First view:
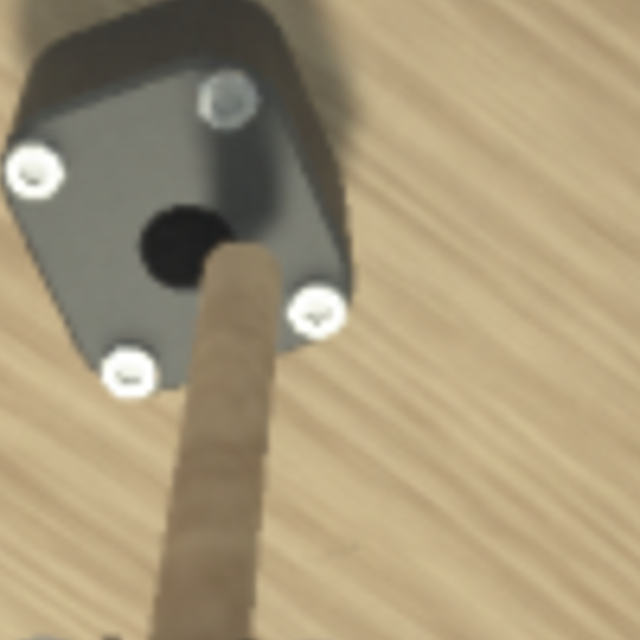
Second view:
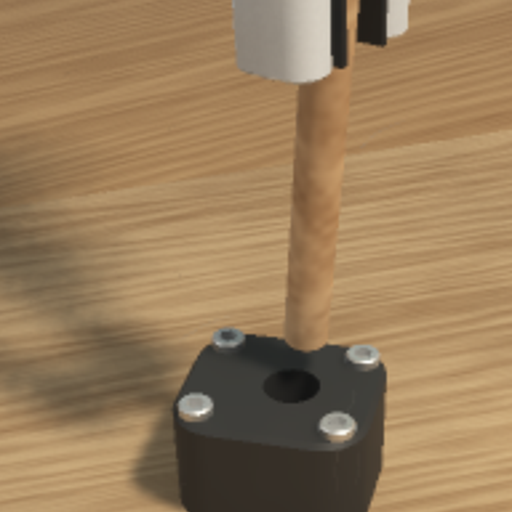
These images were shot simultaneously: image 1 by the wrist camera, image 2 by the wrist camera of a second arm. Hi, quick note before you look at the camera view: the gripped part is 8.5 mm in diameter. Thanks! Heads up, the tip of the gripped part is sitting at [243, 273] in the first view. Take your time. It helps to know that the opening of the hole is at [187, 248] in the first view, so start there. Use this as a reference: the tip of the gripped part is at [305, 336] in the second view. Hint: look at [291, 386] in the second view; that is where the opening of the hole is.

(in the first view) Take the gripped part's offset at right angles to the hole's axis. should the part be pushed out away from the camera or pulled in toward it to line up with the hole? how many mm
pushed out away from the camera, 1.3 mm

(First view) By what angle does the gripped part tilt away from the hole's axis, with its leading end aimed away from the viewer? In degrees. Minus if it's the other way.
-7

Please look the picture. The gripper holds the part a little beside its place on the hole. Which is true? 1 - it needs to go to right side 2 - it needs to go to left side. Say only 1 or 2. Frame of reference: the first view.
2

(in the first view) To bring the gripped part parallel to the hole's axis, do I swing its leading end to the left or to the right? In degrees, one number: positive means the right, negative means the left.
-4

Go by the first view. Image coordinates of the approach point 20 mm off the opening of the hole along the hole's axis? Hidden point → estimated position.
[181, 344]

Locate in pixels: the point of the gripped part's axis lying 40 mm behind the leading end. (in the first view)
[210, 550]

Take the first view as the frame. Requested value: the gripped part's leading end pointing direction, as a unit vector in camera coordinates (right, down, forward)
[0.12, -0.42, 0.90]

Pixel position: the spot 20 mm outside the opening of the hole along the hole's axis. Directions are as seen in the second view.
[290, 294]

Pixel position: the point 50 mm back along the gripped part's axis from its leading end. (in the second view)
[324, 94]

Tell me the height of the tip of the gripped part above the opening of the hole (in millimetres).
7.4 mm

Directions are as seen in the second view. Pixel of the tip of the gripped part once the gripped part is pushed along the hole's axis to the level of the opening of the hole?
[305, 368]

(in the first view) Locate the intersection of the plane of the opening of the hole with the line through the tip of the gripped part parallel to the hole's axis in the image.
[243, 240]

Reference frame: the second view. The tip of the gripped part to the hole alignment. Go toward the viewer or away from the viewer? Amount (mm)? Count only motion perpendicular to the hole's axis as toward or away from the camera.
Toward, 5.7 mm

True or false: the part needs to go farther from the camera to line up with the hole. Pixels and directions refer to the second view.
False
